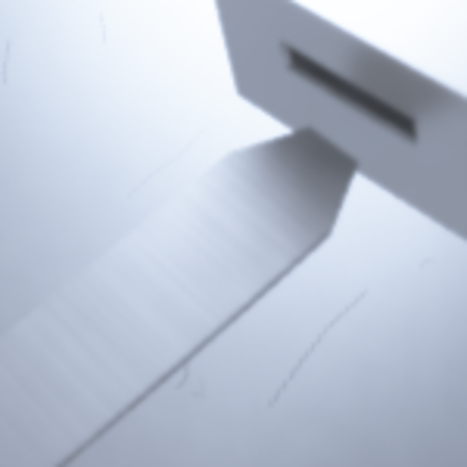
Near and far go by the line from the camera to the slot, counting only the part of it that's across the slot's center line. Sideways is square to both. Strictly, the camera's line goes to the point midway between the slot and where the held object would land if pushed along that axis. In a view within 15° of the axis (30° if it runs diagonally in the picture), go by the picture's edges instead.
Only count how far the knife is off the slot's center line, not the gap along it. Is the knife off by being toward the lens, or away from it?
Away from the lens, 5 mm.

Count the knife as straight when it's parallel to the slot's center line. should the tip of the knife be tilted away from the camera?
yes

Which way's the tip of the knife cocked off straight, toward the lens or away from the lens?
Toward

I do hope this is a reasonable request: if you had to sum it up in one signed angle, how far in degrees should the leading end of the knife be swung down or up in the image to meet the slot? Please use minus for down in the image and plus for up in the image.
+3.3°

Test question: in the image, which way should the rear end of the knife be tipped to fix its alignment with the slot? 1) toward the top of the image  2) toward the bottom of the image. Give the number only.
2

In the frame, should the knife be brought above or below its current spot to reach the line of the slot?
Above
